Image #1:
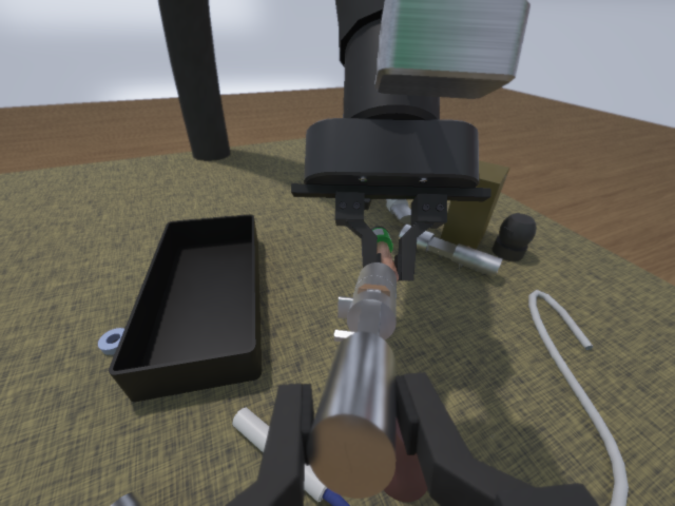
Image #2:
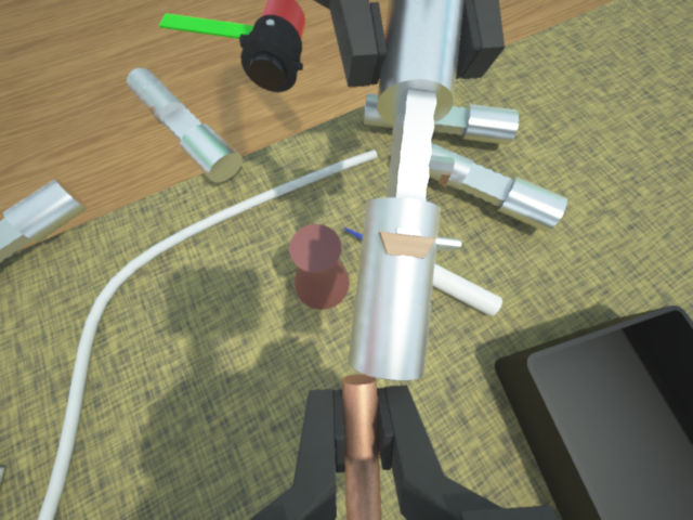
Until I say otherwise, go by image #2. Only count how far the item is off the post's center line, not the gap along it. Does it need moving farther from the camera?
No.

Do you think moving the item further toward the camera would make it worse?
No

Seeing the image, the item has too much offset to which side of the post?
The right

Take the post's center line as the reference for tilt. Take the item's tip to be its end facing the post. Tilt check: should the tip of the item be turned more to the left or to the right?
right

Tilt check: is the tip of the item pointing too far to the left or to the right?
left
